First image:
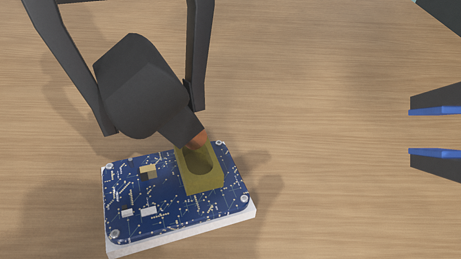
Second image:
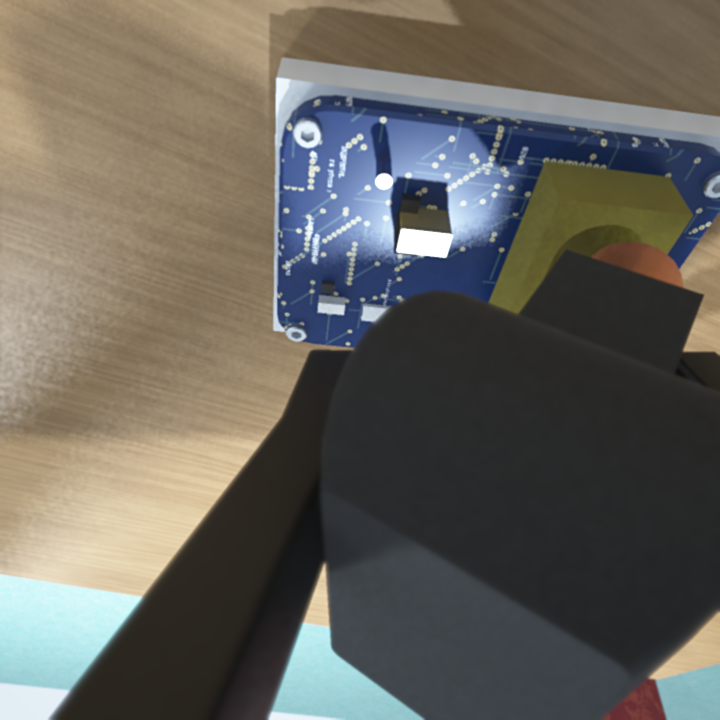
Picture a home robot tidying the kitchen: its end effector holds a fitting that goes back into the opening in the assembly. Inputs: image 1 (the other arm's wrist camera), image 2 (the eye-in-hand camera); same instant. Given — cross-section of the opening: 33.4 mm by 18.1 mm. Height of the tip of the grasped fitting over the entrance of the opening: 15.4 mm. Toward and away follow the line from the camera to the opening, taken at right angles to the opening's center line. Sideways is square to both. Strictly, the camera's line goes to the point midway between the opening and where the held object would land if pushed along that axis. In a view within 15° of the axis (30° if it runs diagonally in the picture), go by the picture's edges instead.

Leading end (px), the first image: [193, 133]
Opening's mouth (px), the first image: [197, 156]
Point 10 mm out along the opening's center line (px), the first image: [197, 147]
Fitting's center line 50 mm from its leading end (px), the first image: [145, 89]
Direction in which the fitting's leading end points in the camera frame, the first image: [0.47, 0.52, 0.71]
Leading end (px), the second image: [618, 313]
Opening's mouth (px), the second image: [581, 290]
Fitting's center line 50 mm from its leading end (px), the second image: [510, 514]
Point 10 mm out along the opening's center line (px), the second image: [592, 323]
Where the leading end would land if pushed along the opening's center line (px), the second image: [596, 260]
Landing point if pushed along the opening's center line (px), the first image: [194, 149]
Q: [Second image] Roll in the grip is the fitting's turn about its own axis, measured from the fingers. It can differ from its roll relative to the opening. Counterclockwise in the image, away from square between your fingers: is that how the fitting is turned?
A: No
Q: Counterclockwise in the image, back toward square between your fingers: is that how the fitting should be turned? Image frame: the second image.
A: Yes
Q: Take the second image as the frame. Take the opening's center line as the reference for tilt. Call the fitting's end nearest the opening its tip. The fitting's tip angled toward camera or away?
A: away
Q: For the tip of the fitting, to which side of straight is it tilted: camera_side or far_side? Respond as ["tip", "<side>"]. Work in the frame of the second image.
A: ["tip", "far_side"]
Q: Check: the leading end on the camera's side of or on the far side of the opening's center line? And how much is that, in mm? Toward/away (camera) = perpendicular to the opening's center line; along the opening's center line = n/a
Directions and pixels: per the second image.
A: Camera's side, 6.4 mm
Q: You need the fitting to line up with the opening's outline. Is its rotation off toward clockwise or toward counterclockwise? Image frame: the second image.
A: It's off toward counterclockwise.
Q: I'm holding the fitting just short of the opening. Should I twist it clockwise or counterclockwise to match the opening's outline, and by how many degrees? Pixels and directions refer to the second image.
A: Clockwise, 8 degrees.
